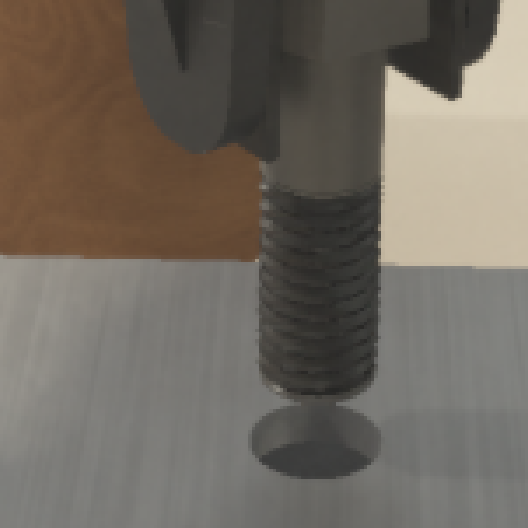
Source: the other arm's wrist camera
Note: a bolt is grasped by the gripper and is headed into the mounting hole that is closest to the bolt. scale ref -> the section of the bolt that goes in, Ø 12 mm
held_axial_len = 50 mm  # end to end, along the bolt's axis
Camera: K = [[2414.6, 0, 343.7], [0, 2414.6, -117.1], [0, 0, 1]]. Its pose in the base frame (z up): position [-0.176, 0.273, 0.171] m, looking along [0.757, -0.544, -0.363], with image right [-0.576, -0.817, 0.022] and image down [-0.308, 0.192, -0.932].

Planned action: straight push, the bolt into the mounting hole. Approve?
Yes. It's lined up and straight, so slide it straight in.

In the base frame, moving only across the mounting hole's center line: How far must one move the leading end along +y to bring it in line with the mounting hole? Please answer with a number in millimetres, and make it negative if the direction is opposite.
0.0

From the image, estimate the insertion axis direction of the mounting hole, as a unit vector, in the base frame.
[0.00, 0.00, -1.00]

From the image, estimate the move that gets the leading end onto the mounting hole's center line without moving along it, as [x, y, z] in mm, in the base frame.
[0.0, 0.0, 0.0]

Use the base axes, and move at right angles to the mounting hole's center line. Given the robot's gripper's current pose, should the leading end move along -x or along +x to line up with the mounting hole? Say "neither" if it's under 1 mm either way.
neither

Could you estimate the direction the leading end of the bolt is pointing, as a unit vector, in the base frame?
[0.00, 0.00, -1.00]

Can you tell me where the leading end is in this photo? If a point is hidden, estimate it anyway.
[317, 373]

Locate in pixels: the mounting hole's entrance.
[315, 440]

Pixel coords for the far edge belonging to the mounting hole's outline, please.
[316, 402]

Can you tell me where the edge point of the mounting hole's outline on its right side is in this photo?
[382, 441]

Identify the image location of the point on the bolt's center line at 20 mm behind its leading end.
[321, 193]

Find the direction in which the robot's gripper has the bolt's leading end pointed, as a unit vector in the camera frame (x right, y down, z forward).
[-0.02, 0.93, 0.36]

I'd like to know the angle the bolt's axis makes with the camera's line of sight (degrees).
57

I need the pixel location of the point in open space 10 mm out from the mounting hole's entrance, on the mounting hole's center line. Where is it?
[317, 353]

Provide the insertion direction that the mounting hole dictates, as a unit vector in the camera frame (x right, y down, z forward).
[-0.02, 0.93, 0.36]

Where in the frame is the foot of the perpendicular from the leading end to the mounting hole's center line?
[317, 373]

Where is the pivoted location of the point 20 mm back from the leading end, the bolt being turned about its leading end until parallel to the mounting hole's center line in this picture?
[321, 193]

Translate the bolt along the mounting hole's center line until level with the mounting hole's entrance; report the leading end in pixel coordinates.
[315, 440]
